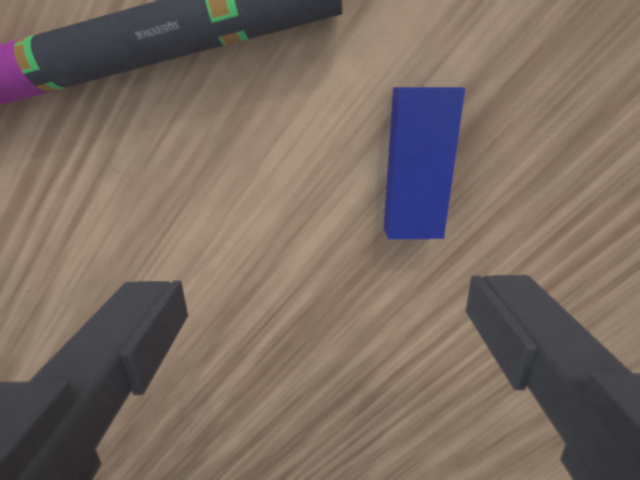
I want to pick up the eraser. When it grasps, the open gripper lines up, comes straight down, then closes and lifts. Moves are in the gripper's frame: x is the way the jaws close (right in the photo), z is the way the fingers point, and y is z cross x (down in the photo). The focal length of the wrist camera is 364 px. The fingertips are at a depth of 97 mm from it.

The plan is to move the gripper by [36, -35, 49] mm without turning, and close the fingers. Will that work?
Yes
